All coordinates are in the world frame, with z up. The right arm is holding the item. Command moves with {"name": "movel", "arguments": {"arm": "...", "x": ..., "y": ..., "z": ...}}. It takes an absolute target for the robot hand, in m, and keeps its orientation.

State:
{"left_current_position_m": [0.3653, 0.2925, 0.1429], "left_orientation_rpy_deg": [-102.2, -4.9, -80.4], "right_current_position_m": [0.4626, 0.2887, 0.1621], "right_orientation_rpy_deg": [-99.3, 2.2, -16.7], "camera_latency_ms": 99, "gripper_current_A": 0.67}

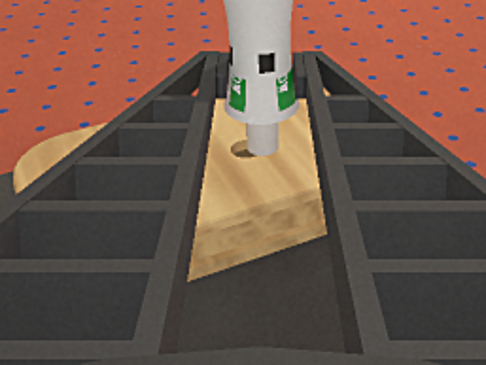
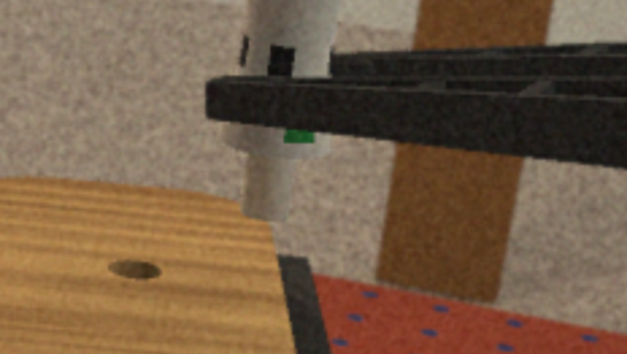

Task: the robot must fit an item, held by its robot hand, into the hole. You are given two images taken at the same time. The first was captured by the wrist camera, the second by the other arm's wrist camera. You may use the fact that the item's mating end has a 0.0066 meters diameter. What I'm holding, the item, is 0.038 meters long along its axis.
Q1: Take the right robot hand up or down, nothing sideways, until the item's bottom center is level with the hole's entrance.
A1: {"name": "movel", "arguments": {"arm": "right", "x": 0.4626, "y": 0.2887, "z": 0.1516}}
